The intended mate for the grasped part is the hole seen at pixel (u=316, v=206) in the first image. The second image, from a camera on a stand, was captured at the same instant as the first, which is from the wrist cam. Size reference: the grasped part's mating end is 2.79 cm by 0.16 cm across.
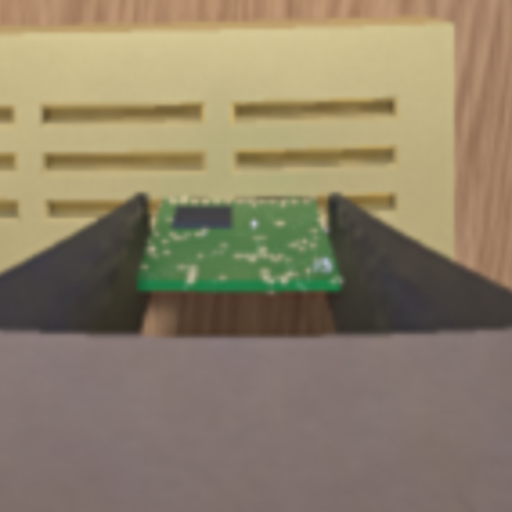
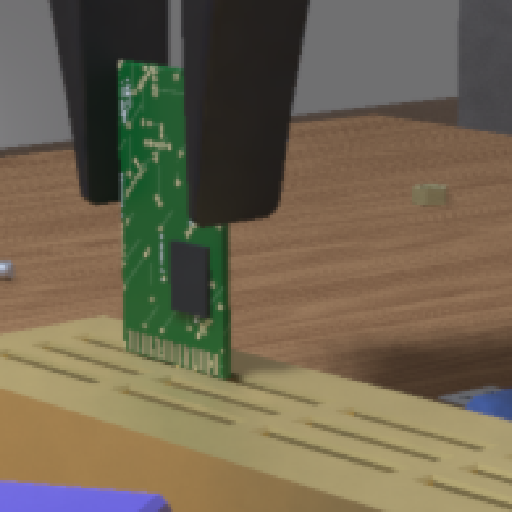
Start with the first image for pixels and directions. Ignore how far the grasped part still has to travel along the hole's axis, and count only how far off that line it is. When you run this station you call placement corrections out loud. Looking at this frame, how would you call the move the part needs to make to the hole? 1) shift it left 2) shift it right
2

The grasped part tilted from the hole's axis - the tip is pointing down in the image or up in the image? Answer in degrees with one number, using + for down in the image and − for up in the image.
0

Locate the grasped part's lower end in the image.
[238, 202]

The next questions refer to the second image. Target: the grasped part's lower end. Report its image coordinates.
[176, 364]

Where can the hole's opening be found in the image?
[130, 349]

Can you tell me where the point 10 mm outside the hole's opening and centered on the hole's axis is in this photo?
[129, 294]

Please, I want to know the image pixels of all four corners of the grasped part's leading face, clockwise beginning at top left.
[124, 350], [131, 349], [231, 378], [223, 379]

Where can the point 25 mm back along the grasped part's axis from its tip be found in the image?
[173, 219]

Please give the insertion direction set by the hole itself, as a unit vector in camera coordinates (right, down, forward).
[0.04, 0.97, 0.24]

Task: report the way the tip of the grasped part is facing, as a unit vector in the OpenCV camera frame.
[0.04, 0.97, 0.24]

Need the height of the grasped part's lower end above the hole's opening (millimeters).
0.1

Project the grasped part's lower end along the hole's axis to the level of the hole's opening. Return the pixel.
[176, 364]

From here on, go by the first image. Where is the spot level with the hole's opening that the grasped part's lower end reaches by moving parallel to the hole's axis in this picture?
[238, 202]
